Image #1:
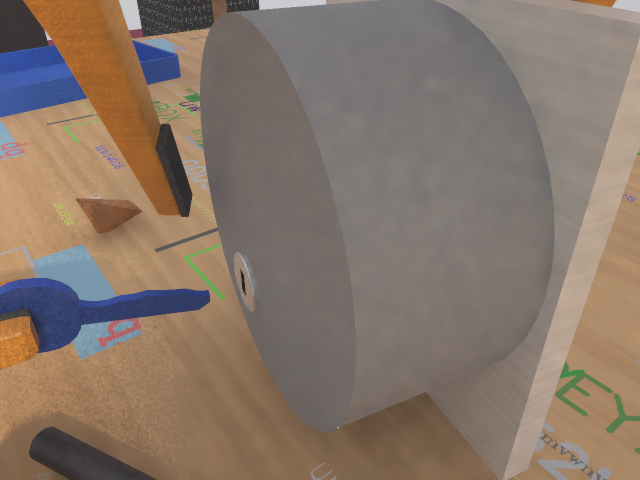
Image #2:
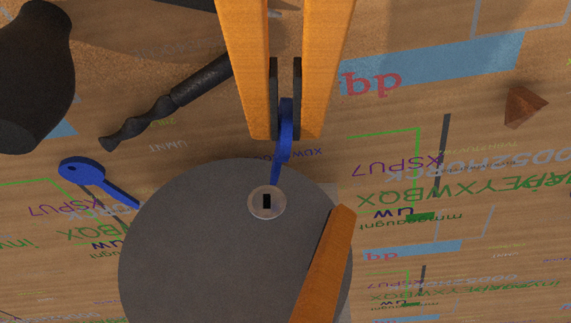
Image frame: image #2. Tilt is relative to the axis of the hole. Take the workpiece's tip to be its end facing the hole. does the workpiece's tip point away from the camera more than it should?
yes

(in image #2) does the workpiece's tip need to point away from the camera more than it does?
no

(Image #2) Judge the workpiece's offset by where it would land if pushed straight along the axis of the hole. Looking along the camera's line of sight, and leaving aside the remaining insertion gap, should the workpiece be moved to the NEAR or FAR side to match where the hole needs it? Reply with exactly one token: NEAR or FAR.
NEAR

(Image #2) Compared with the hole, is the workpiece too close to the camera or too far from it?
Too far

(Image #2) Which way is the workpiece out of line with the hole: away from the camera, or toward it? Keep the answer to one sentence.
It is out of line away from the camera.

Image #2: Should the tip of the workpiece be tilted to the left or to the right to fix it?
The tip should be tilted to the right.

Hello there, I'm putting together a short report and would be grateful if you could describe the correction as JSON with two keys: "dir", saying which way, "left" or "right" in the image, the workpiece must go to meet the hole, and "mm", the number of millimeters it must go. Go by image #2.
{"dir": "left", "mm": 3.0}

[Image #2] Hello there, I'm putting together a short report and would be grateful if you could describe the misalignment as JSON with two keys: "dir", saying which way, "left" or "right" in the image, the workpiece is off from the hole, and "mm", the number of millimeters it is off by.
{"dir": "right", "mm": 3.0}

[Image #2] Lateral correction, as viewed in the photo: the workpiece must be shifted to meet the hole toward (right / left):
Left
